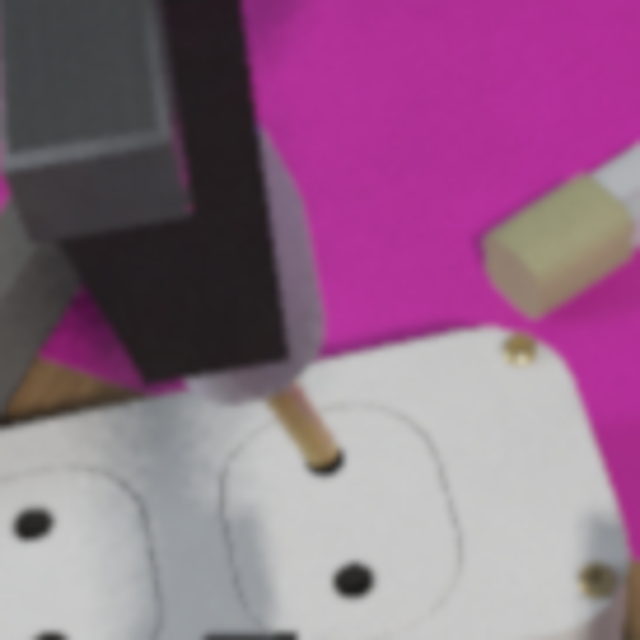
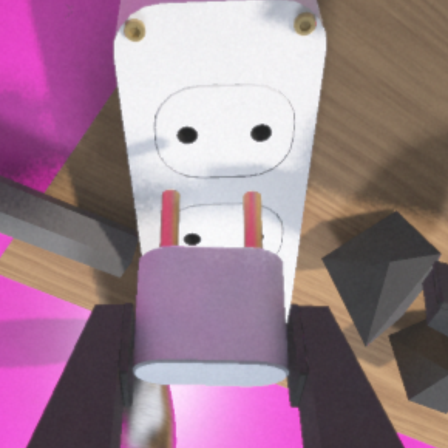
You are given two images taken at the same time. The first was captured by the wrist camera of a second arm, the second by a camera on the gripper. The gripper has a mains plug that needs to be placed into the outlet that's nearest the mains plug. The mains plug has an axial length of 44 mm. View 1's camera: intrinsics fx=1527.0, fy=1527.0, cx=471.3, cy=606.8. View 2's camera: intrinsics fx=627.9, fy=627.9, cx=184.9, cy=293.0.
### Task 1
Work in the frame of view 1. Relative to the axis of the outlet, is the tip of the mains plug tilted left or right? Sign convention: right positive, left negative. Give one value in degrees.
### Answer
14.2
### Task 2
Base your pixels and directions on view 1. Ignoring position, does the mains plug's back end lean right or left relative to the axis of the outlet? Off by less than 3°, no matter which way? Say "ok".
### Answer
Left
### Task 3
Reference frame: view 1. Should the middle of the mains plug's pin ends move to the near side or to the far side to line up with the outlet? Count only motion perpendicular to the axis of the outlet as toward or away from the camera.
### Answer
Near side
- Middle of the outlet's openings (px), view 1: [339, 519]
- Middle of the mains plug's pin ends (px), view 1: [310, 386]
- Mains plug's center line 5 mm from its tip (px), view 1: [293, 361]
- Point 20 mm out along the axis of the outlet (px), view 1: [319, 425]
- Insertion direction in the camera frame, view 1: [0.04, 0.50, 0.87]
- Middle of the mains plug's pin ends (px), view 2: [211, 194]
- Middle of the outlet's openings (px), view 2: [224, 134]
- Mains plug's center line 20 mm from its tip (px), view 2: [211, 269]
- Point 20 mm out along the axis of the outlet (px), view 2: [227, 185]
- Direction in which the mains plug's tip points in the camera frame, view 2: [0.02, -0.90, 0.43]
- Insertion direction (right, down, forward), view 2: [0.01, -0.77, 0.63]
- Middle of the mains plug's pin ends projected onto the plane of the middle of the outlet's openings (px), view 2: [209, 135]
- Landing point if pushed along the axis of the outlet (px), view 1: [332, 495]
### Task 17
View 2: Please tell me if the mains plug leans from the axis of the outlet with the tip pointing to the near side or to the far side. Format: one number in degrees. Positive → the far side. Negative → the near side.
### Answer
-14.1
